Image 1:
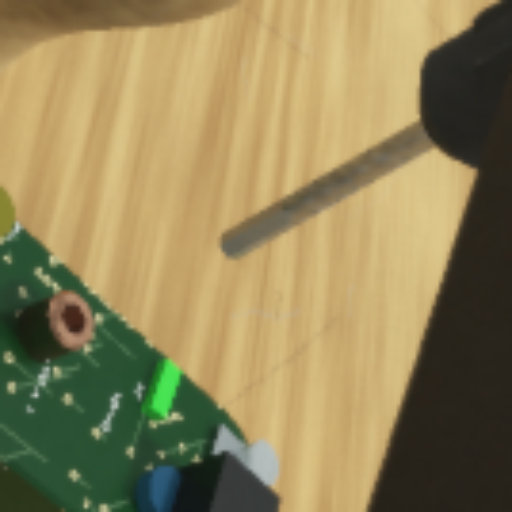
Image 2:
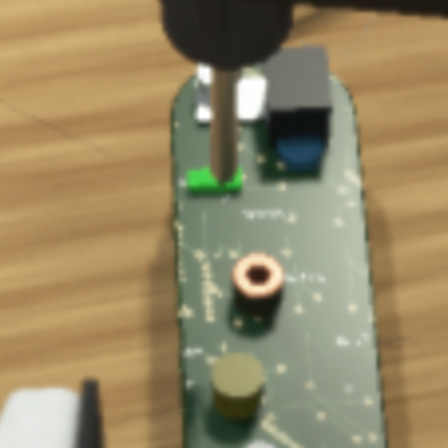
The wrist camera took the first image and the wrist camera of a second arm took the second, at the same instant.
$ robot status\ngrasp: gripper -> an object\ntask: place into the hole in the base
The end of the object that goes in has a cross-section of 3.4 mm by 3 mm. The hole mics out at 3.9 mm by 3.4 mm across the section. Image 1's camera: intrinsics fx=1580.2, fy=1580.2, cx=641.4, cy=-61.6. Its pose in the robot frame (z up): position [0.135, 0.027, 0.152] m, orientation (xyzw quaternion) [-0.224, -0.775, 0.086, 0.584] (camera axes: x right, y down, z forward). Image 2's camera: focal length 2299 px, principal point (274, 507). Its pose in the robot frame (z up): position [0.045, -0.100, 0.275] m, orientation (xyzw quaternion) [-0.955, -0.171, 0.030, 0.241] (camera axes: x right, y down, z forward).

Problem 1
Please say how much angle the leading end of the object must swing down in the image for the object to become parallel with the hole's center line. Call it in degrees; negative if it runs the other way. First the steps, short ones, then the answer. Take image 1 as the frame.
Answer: Leading end at (228, 247)
30 mm back along its center line: (433, 129)
If it were straight, that would be at (453, 151)
The difference has a component of 27.2 px up in the image
At about 9.57 px/mm, that's 27.2 / 9.57 = 2.8 mm
Its tail end leans asin(2.8 / 30) = 5° that way, so its leading end points down in the image
Final answer: -5
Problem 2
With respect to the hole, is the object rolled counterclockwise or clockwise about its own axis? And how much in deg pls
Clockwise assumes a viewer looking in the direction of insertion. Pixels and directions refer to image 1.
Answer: Hard to tell from this view: somewhere between 17 degrees clockwise and 20 degrees counterclockwise. I'd look again from closer, or from another side.
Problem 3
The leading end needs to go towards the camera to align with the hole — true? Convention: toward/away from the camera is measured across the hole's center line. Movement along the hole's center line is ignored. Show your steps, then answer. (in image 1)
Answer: Image 1: leading end at (228, 247), hole at (74, 318)
Image 2: leading end at (224, 173), hole at (258, 274)
Let g be the gap along the axis, d the offset away from image 1's camera, and s the offset downward in image 1
s ≈ -0.6 mm
In image 1 it looks 17.4 mm out along the axis: 0.76 g + 0.65 d = 17.4
In image 2 it looks -4.6 mm across the axis (right is positive): -0.86 d + 0.51 s = -4.6
Solving: g = 18.6 mm, d = 5.0 mm
Final answer: yes
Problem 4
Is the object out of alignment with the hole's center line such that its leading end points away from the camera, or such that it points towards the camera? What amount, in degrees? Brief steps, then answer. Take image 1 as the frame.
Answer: If it were straight, the object would be seen about 55° from end-on
It's seen about 51° from end-on
Its tail end leans 55 - 51 = 4° towards the camera, so its leading end points away from the camera
Final answer: away, 4 degrees
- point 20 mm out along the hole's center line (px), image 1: (214, 258)
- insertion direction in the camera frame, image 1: [-0.87, 0.40, 0.30]
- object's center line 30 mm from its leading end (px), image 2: (226, 37)
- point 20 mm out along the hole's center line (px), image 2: (261, 182)
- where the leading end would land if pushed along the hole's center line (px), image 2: (223, 259)
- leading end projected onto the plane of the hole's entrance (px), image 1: (100, 301)
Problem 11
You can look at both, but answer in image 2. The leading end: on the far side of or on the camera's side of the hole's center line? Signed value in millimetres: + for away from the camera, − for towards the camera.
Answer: 2.2
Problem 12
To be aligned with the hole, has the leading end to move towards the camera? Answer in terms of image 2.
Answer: yes
